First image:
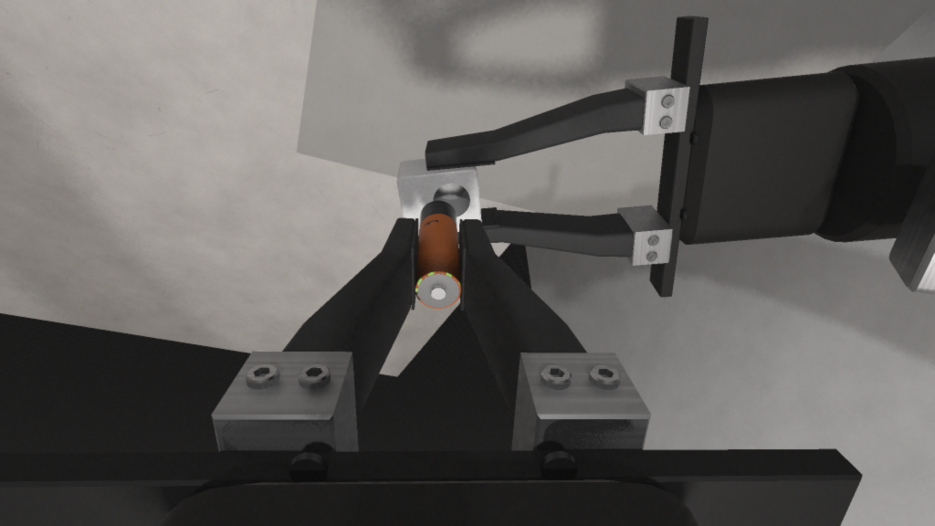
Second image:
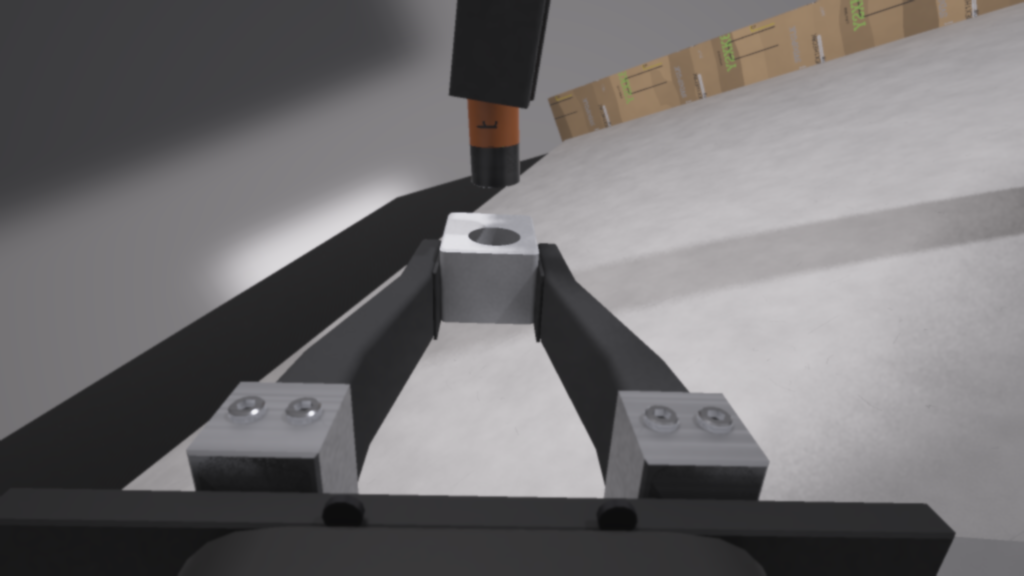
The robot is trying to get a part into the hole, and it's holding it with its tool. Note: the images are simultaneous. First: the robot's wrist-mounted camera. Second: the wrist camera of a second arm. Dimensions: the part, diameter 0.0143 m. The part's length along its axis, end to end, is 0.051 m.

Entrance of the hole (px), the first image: x=451, y=200
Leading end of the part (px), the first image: x=438, y=216
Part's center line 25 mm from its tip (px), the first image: x=438, y=249
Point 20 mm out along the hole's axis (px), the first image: x=453, y=220
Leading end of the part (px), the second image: x=495, y=182
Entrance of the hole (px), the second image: x=494, y=236
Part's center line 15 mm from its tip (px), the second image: x=494, y=130
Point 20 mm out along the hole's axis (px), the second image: x=496, y=169
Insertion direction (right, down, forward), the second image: [-0.04, 0.91, 0.42]
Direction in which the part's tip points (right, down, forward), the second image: [0.03, 0.91, 0.41]
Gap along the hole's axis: 15 mm
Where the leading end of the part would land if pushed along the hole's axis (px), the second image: x=494, y=229
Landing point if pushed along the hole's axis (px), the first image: x=437, y=202
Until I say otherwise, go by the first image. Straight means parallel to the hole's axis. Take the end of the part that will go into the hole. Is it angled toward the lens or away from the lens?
Toward the lens
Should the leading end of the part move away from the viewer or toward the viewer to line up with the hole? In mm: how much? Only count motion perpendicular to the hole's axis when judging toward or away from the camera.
0 mm
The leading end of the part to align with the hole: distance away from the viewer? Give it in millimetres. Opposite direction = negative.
0
